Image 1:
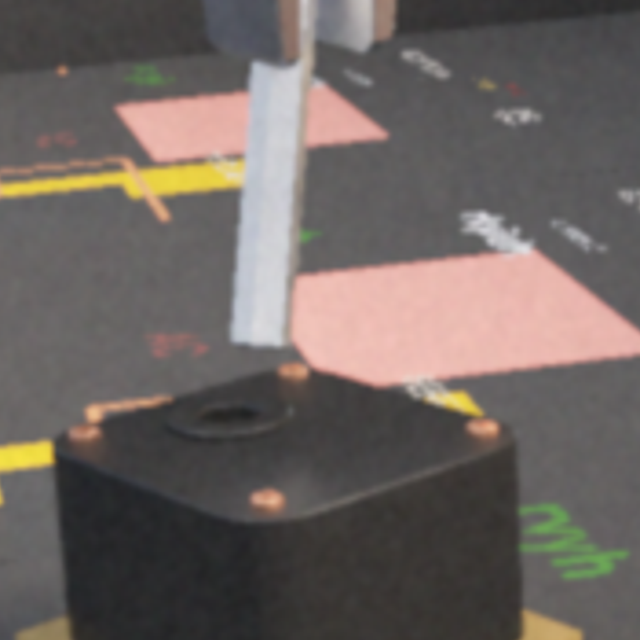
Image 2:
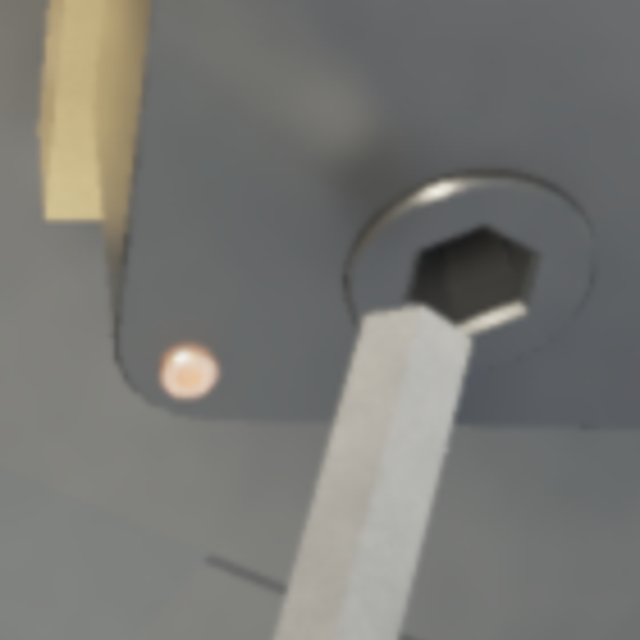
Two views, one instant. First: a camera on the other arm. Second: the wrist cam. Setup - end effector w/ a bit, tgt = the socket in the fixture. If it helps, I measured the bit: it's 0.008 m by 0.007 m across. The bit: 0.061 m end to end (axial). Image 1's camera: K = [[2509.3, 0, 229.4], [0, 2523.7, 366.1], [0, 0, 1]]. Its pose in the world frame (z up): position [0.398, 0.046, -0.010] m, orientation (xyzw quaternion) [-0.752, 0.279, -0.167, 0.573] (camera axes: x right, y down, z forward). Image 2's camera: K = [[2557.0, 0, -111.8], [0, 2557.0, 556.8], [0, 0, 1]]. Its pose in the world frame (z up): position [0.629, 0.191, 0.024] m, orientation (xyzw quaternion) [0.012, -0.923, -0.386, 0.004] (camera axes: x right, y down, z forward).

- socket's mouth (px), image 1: (229, 412)
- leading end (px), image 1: (261, 348)
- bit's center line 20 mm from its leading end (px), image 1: (272, 197)
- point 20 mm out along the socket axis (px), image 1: (218, 265)
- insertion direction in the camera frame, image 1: [0.07, 0.96, 0.29]
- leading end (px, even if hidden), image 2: (415, 341)
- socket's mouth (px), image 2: (471, 281)
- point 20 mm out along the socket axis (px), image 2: (522, 484)
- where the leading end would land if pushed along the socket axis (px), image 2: (399, 266)
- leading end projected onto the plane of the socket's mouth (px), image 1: (264, 404)
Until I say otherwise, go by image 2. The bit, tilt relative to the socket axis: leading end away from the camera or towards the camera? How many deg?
3° towards
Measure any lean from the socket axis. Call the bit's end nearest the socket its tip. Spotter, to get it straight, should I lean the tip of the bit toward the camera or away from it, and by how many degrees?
Away from the camera, 3°
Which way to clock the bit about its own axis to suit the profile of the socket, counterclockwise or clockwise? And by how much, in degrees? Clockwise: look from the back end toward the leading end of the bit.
1° clockwise
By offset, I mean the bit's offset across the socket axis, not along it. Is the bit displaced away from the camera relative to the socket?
No
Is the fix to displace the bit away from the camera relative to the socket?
Yes
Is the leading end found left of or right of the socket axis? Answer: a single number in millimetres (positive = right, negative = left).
-4.5
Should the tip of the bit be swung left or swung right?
It should be swung left.
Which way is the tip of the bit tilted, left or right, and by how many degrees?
Right, 20 degrees
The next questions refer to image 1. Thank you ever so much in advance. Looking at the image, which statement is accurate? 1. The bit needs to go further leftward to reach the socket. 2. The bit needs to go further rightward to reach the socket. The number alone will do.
1
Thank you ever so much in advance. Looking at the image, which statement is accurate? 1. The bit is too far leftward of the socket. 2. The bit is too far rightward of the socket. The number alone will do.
2
